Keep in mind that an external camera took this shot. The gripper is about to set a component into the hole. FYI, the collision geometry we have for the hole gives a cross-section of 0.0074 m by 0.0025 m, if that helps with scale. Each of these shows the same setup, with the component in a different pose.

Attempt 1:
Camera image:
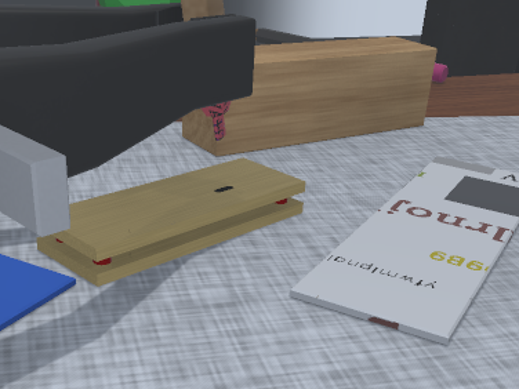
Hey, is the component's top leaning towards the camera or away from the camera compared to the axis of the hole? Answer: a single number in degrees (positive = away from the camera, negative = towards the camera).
0
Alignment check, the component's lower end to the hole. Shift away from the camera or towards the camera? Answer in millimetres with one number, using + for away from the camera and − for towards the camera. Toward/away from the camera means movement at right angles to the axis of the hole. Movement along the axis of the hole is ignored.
-3
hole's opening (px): [223, 189]
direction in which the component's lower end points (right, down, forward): [0.11, 0.86, 0.50]
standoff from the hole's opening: 15 mm

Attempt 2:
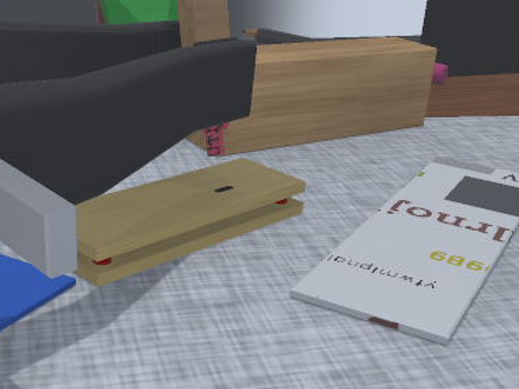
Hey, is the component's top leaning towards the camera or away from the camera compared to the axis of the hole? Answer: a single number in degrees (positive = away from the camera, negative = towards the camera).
+9
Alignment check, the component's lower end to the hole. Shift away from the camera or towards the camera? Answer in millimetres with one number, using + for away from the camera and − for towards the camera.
-4
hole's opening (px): [223, 189]
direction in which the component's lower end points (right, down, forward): [0.07, 0.93, 0.36]
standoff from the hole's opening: 9 mm

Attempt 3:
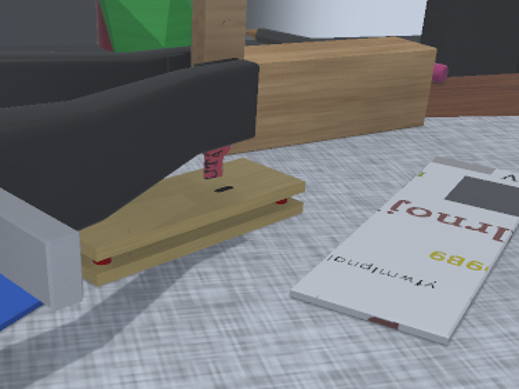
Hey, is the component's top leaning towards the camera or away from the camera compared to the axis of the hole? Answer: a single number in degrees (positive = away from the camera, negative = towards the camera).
0
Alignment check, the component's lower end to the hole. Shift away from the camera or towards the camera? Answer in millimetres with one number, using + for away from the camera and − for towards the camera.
+2
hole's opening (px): [223, 189]
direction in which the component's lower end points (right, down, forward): [-0.06, 0.87, 0.50]
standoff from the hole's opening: 5 mm

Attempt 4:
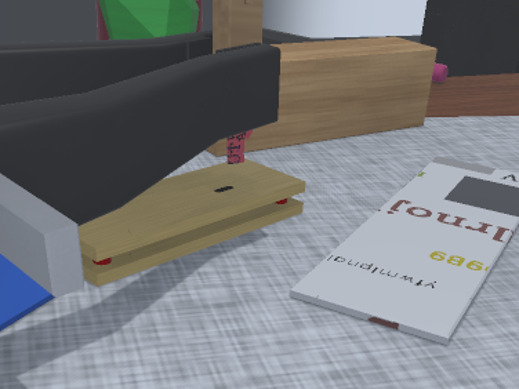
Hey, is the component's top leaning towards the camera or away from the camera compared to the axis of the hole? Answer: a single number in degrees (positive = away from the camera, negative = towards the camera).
+11
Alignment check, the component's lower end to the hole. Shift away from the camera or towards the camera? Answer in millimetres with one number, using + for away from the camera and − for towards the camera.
+2
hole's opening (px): [223, 189]
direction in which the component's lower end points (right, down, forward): [-0.02, 0.95, 0.32]
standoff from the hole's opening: 9 mm

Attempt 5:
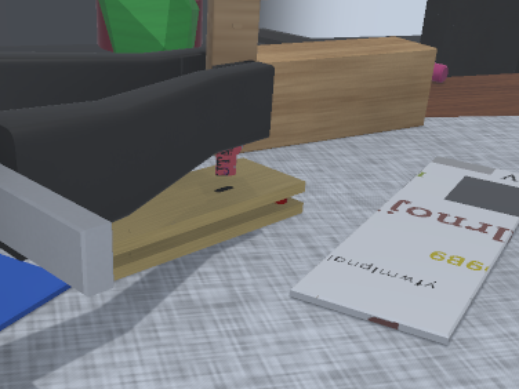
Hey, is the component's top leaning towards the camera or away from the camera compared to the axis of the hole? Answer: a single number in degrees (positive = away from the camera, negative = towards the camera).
0
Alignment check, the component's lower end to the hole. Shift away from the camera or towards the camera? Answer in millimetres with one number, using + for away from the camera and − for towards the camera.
-4
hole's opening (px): [223, 189]
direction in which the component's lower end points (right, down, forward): [-0.06, 0.86, 0.50]
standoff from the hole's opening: 3 mm

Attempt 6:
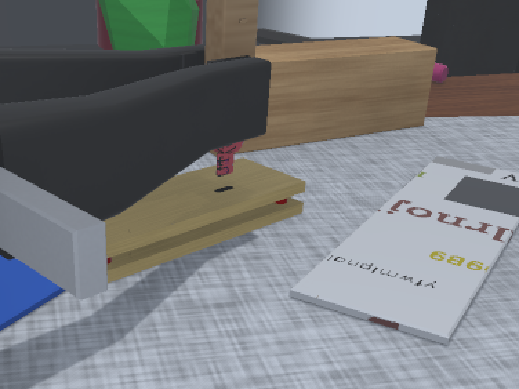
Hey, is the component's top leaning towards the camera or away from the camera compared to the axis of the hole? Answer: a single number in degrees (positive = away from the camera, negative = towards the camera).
0
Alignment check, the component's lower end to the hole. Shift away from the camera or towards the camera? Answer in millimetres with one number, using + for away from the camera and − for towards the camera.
0
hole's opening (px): [223, 189]
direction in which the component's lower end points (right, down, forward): [-0.06, 0.86, 0.50]
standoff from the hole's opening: 5 mm

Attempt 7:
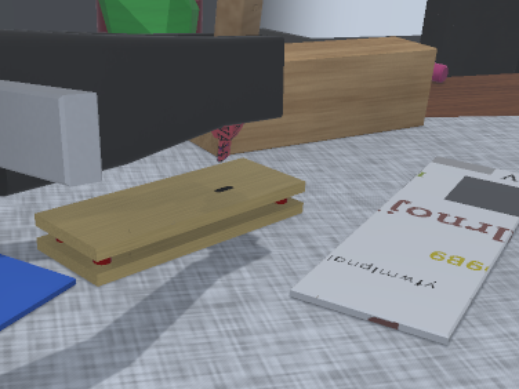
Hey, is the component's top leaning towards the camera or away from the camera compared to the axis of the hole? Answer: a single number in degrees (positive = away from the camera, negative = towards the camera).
-9
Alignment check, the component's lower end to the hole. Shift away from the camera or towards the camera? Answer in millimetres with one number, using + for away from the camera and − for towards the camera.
+3
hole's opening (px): [223, 189]
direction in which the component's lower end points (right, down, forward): [-0.12, 0.77, 0.63]
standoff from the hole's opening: 11 mm
